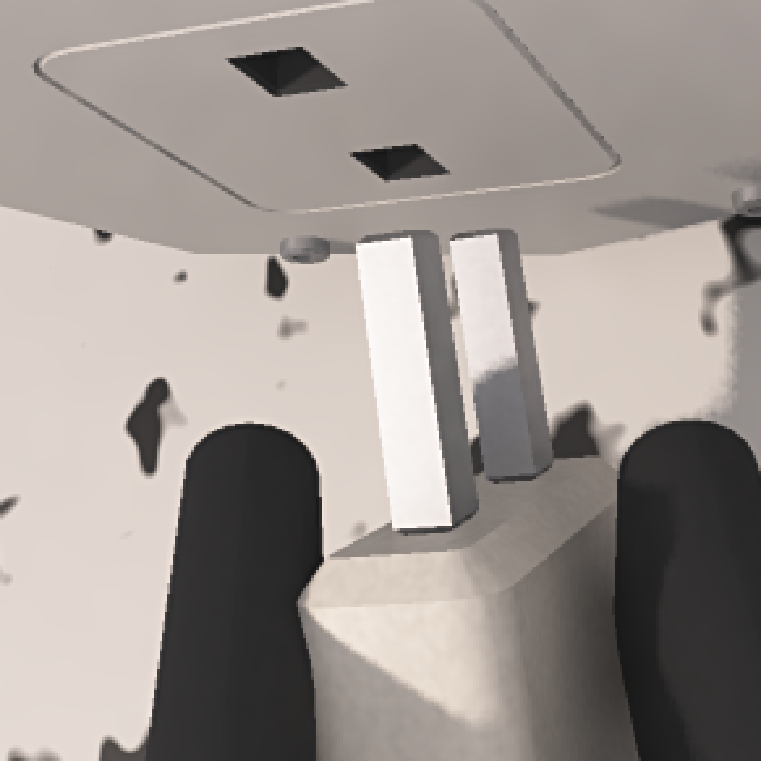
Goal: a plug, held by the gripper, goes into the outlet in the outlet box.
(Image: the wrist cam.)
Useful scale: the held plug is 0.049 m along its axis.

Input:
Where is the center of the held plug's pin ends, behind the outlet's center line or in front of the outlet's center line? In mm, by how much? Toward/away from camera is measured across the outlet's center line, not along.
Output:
Behind, 4.7 mm

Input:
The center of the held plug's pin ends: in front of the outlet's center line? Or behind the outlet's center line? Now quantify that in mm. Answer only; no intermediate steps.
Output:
Behind, 4.7 mm

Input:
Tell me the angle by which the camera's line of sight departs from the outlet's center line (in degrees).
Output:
71 degrees

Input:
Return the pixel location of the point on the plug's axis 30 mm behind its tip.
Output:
(509, 670)

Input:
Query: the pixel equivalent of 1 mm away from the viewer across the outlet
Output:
4.5

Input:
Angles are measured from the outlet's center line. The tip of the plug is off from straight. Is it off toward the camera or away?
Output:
toward

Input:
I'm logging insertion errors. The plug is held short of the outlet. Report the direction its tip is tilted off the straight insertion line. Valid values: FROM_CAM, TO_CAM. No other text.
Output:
TO_CAM

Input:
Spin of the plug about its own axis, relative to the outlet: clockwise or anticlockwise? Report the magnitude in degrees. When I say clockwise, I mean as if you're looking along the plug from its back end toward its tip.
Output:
Clockwise, 1 degree

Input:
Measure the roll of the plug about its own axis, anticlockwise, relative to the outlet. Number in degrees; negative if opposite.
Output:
-1

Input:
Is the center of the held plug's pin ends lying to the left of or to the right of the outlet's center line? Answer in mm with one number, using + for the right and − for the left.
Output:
+7.0

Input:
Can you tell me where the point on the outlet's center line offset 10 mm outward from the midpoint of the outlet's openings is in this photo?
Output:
(349, 253)

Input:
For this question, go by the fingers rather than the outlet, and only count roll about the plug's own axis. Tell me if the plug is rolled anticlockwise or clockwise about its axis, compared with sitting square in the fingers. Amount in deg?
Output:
Anticlockwise, 20 degrees

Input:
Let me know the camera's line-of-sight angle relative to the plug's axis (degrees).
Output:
88 degrees

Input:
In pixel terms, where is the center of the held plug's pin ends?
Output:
(443, 231)

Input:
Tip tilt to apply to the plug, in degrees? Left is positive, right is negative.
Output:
-7°

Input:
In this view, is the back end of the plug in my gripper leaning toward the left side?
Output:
No

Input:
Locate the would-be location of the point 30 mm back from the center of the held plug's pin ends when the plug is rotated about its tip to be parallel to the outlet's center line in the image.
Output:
(460, 684)

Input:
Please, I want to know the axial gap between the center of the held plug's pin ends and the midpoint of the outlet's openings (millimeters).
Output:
7.2 mm

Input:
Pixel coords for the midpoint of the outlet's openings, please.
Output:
(348, 121)

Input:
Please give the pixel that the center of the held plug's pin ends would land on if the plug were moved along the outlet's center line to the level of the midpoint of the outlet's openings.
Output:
(440, 140)

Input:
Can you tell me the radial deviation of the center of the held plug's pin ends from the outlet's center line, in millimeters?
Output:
8.4 mm
